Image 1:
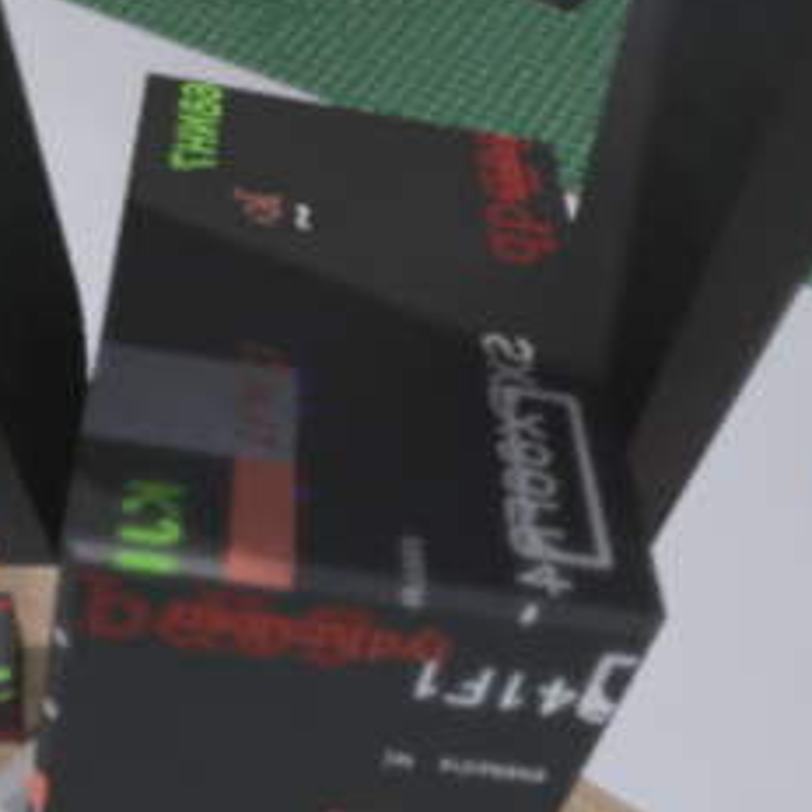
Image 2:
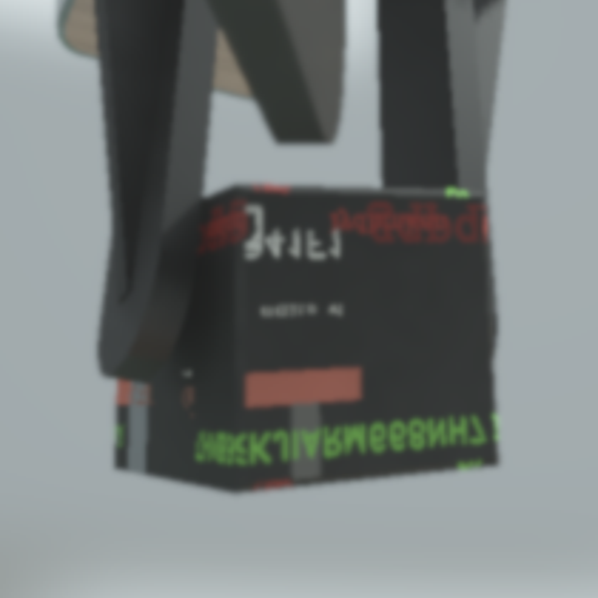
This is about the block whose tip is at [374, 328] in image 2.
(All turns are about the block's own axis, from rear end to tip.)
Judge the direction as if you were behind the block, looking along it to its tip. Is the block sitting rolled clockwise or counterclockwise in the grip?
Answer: clockwise
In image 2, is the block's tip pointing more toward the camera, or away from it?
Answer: toward
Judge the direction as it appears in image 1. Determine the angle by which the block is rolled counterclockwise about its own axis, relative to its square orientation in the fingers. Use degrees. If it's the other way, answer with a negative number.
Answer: -12
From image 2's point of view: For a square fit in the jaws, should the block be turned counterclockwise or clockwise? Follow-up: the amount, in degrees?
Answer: 12 degrees clockwise
